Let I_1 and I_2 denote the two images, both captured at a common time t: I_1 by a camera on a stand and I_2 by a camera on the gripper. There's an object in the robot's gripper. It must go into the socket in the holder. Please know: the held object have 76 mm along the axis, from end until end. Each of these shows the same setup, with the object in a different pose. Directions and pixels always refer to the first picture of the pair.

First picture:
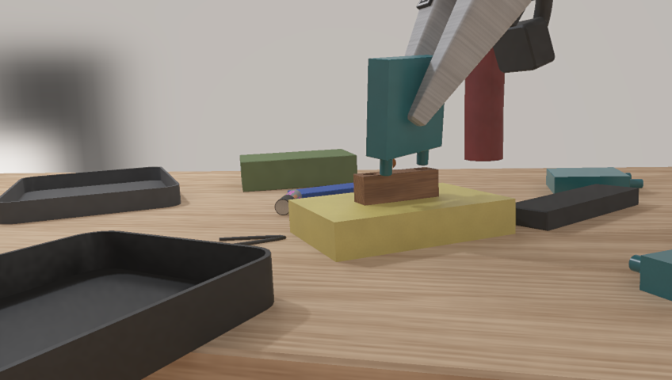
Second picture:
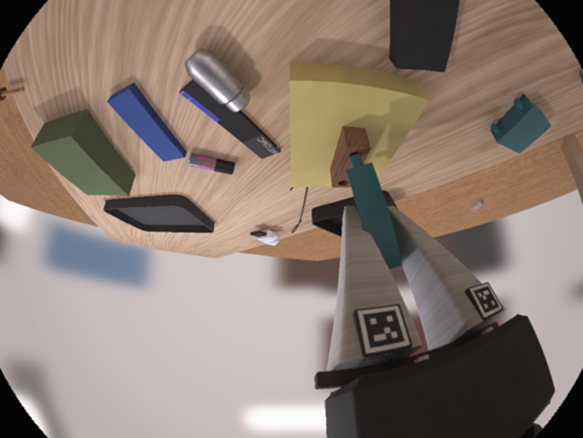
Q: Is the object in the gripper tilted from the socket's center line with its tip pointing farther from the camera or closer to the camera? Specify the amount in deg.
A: Farther, 7°
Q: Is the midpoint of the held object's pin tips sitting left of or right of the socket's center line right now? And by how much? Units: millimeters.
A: Right, 5.9 mm
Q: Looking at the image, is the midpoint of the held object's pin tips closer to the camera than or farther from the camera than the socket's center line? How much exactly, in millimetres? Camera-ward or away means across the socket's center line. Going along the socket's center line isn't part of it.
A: Closer, 4.2 mm
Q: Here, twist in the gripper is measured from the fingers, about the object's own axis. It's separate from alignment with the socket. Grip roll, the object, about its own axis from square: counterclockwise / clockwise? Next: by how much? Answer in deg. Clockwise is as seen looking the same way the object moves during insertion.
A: Counterclockwise, 23°
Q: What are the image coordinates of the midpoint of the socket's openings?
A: x=396, y=171
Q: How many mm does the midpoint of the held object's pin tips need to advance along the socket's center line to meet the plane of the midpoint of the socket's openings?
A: 1.8 mm

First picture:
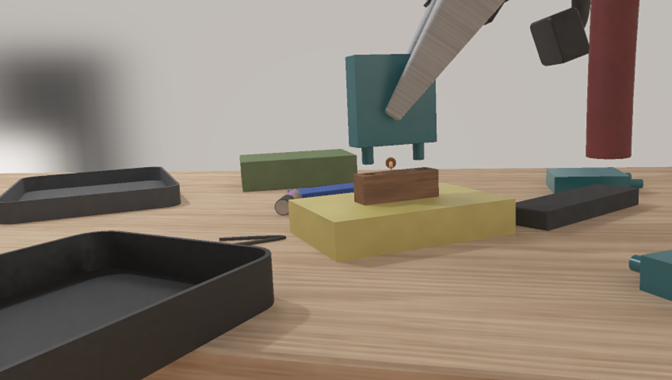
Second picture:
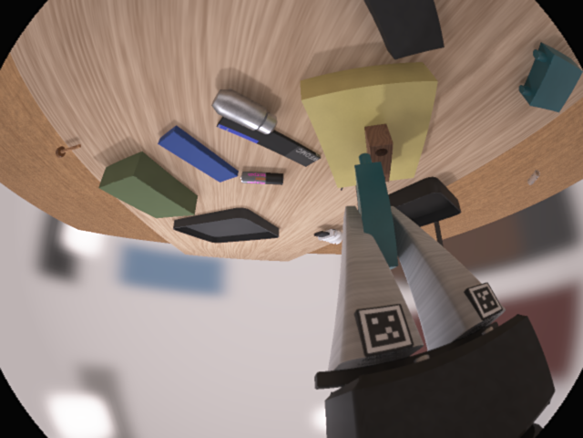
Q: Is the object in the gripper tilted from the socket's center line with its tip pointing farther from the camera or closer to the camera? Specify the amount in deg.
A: 0°
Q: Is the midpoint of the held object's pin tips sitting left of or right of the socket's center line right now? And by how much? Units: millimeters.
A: Left, 1.5 mm
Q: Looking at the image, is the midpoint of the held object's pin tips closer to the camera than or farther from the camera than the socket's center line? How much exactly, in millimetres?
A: Farther, 15.5 mm
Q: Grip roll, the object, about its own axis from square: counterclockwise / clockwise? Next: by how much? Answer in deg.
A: Counterclockwise, 19°
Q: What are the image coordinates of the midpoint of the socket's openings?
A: x=396, y=171
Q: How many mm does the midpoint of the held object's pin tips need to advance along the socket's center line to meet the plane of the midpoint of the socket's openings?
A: 5.0 mm

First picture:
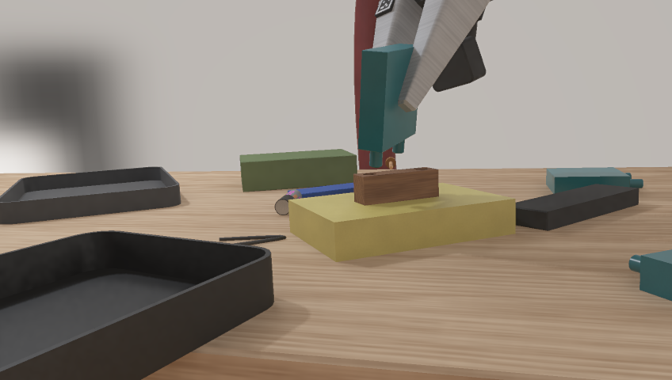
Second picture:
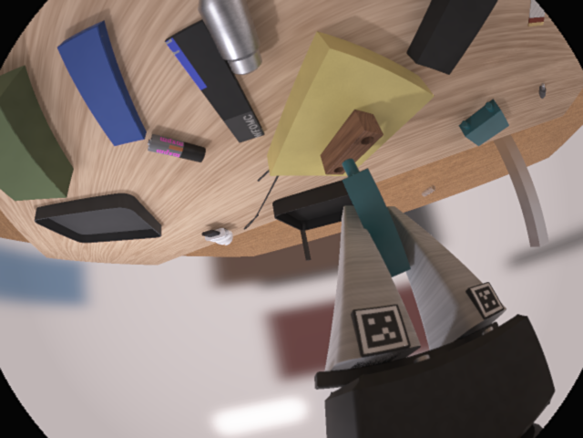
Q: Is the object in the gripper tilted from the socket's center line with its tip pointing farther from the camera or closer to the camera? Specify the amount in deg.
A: Farther, 10°
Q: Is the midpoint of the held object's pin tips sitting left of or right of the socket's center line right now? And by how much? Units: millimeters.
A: Left, 5.8 mm
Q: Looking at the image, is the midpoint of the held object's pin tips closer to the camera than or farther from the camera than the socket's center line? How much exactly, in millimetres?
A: Closer, 0.7 mm
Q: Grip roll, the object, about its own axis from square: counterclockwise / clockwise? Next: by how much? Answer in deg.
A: Counterclockwise, 22°
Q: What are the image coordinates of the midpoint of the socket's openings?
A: x=396, y=171
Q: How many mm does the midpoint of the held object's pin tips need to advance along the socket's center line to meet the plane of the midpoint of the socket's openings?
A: 9.1 mm

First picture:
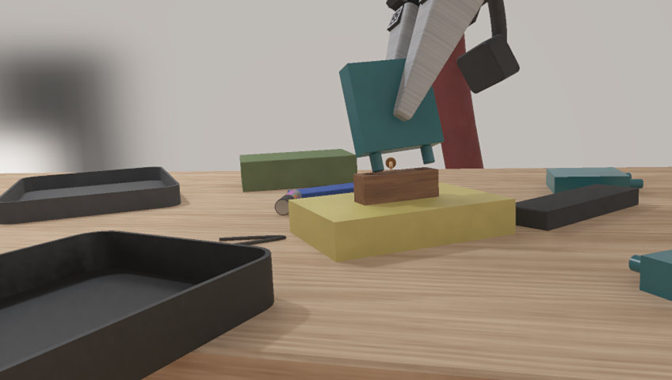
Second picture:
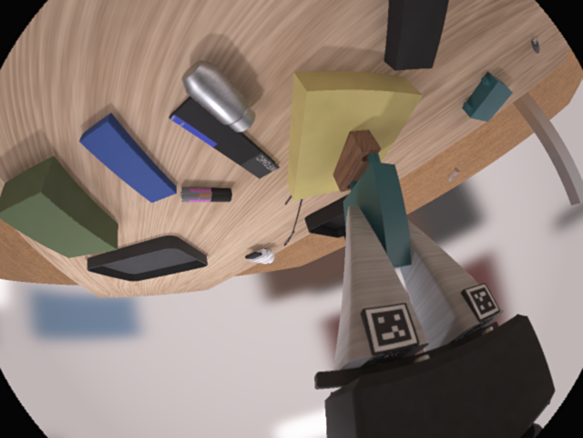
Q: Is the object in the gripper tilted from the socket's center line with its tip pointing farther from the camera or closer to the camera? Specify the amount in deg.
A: Closer, 13°
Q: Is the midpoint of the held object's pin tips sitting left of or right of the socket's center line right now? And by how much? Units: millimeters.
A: Right, 5.9 mm
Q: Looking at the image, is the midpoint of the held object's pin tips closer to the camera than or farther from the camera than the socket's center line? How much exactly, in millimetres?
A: Farther, 3.1 mm
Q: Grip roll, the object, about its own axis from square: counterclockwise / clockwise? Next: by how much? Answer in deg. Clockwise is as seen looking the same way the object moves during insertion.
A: Clockwise, 4°
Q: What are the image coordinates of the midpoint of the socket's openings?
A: x=396, y=171
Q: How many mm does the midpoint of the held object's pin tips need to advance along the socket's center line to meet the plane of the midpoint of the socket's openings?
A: 2.3 mm

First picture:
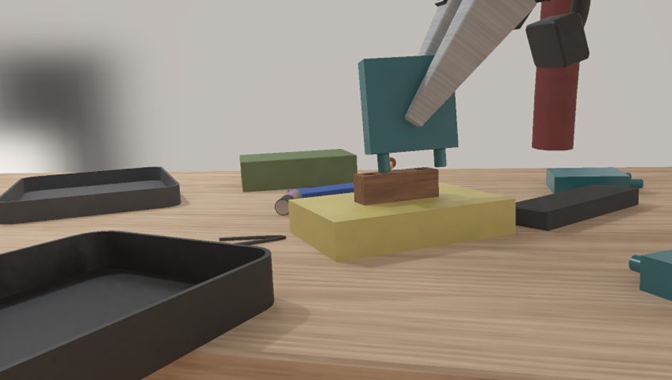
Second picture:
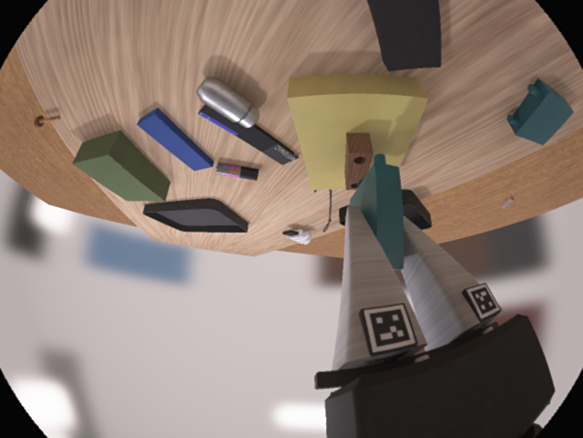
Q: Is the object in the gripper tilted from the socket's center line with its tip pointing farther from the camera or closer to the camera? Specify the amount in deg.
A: Closer, 4°
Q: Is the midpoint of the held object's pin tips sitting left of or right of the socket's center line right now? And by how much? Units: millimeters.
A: Right, 11.5 mm
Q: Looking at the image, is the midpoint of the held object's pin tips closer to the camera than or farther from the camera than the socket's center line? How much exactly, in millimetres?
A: Closer, 4.1 mm
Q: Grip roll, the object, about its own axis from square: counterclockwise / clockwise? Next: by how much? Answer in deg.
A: 0°
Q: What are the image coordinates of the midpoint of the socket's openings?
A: x=396, y=171
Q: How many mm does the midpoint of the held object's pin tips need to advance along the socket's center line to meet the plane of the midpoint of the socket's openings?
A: 1.6 mm

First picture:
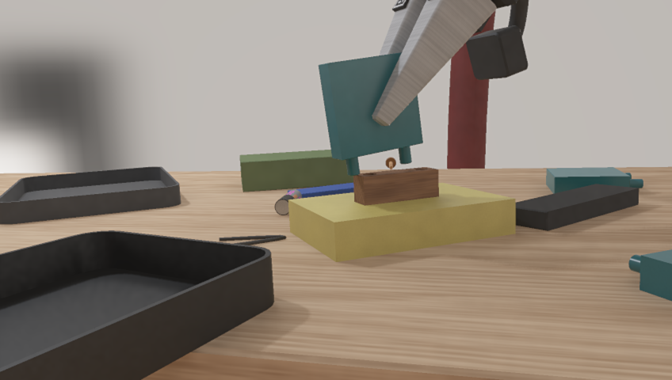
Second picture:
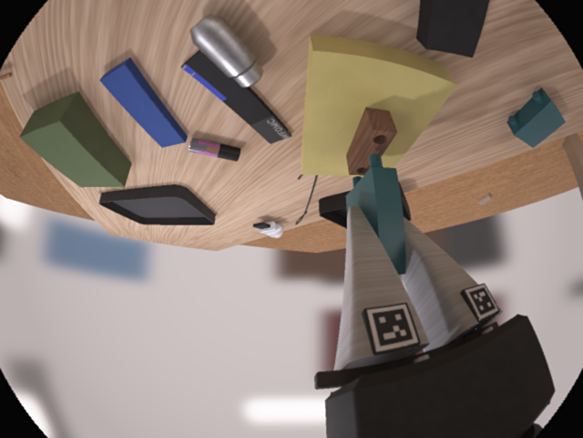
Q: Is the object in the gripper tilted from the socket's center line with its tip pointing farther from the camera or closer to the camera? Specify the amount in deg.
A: Farther, 3°
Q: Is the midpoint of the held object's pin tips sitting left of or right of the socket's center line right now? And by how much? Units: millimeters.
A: Left, 10.7 mm
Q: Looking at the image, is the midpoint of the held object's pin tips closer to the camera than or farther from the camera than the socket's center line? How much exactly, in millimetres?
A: Closer, 4.7 mm
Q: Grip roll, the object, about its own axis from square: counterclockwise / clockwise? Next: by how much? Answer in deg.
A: 0°
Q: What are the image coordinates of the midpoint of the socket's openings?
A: x=396, y=171
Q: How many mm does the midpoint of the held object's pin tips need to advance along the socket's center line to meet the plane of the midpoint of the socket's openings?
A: 2.8 mm
